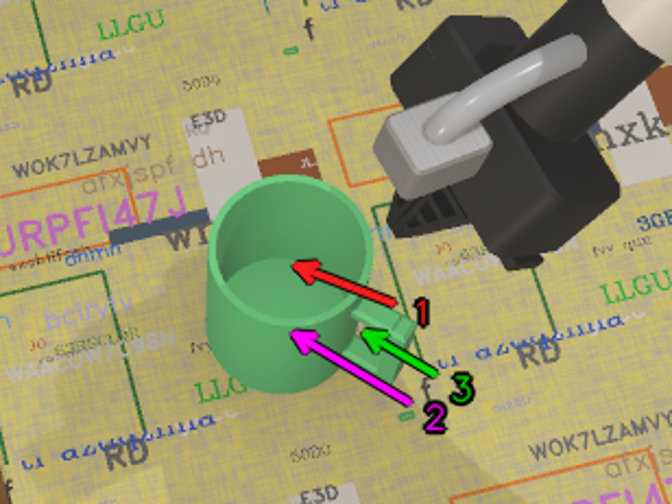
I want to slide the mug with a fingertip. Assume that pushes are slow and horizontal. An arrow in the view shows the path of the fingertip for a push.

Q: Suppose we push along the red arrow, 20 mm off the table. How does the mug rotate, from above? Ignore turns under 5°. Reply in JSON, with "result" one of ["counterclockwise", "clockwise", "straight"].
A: {"result": "counterclockwise"}
